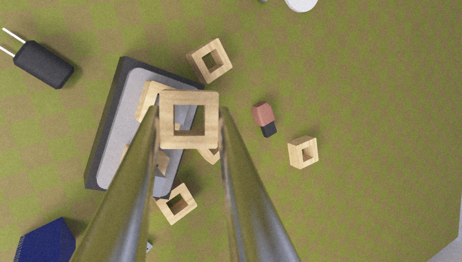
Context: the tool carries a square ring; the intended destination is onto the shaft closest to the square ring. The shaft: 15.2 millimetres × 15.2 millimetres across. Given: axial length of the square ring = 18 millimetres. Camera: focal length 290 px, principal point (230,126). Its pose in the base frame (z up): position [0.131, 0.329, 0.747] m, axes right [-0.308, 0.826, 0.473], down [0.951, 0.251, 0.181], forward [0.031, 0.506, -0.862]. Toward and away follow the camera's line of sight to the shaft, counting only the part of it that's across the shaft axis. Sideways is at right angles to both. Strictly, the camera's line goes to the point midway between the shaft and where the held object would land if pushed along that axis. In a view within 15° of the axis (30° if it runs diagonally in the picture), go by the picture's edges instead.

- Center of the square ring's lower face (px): (189,116)
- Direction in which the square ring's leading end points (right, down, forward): [-0.14, -0.17, 0.98]
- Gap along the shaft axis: 0.025 m
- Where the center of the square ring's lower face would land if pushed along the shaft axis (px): (177,111)
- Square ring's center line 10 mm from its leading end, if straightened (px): (195,118)

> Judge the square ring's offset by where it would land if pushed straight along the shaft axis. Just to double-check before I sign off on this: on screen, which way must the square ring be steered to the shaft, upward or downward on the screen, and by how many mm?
Downward, 1 mm

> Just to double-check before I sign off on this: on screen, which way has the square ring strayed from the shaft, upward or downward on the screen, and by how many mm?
Upward, 1 mm

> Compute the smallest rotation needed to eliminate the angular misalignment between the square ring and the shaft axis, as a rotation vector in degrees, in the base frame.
[-20, -5, 0]

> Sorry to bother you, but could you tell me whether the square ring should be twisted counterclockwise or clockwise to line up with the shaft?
Clockwise

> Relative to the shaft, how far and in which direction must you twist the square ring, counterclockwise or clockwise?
Twist it 18° clockwise.

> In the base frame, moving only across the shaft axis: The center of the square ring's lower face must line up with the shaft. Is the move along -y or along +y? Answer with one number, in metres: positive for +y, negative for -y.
0.000

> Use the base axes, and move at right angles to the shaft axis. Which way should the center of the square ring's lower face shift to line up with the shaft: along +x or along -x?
+x

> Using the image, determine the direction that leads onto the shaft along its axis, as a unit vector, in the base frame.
[0.00, 0.00, -1.00]

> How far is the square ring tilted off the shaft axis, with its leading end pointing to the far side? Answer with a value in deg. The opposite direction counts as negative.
19

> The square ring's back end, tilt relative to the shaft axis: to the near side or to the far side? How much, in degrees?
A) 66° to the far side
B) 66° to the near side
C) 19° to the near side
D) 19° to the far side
C

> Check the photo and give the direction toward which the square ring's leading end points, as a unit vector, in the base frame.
[-0.09, 0.34, -0.94]
